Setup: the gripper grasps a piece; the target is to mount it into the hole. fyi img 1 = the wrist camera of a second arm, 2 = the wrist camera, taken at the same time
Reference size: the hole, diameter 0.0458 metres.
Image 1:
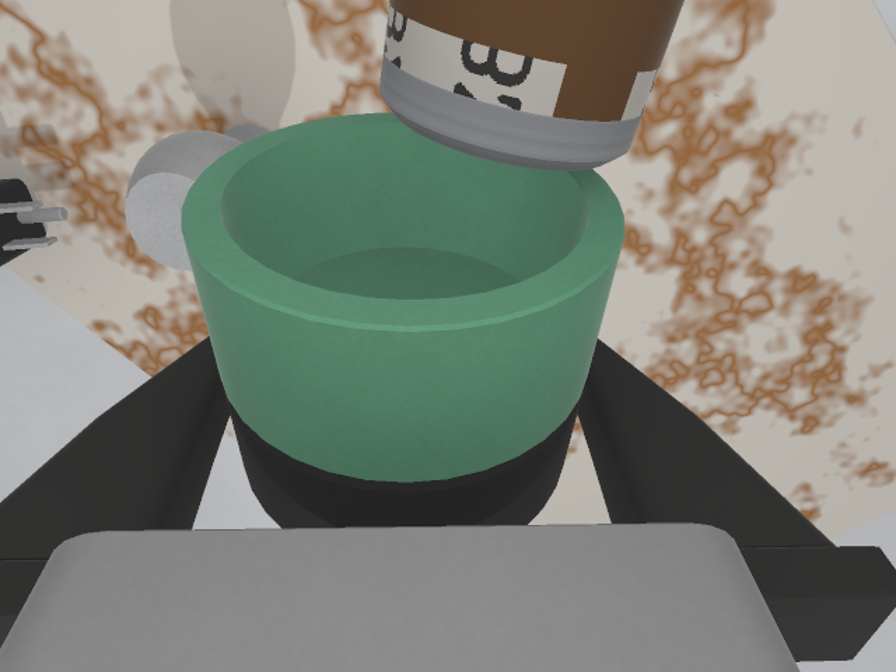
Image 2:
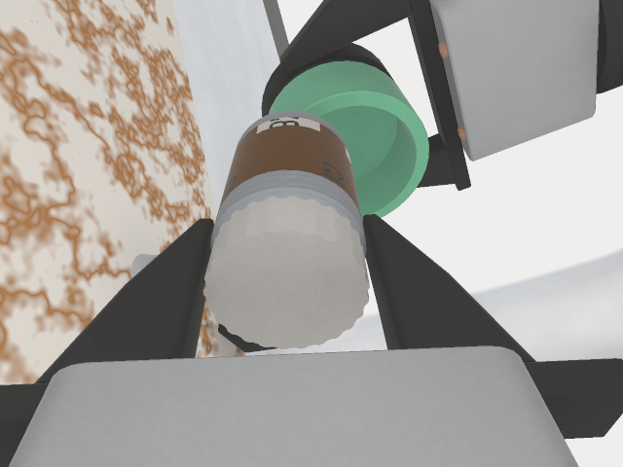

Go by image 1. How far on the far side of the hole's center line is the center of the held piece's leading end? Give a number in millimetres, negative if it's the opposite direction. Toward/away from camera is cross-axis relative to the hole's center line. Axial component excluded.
16.7
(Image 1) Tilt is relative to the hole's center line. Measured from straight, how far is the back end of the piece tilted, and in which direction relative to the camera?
5.0°, away from the camera
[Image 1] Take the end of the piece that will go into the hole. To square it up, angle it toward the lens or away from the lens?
Away from the lens
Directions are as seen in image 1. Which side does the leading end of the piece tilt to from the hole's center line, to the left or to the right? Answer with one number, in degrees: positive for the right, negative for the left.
-8.0
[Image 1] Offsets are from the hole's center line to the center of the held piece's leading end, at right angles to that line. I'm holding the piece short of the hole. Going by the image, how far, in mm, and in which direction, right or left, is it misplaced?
12.2 mm, right
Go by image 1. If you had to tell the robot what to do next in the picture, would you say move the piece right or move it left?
I'd say move it left.
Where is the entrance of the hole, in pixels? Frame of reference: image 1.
(408, 191)
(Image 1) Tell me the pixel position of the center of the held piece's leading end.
(502, 125)
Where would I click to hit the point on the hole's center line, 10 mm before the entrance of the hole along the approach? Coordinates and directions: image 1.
(408, 113)
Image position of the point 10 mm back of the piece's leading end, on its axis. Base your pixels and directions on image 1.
(520, 52)
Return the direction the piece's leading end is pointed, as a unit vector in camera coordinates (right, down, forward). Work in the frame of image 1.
[-0.19, 0.80, 0.57]
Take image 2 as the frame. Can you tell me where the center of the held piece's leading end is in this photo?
(292, 163)
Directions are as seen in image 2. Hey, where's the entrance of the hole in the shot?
(350, 169)
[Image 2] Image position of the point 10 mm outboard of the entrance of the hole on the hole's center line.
(356, 186)
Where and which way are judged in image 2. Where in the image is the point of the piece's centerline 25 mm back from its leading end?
(290, 206)
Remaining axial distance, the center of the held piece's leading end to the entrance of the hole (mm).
2.8 mm
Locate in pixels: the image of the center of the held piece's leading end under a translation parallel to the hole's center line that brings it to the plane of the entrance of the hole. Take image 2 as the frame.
(291, 158)
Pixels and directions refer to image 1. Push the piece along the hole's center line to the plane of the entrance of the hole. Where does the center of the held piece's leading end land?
(500, 144)
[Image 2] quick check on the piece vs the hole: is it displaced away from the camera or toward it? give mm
toward the camera, 10.8 mm
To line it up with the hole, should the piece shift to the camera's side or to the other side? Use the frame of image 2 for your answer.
the other side
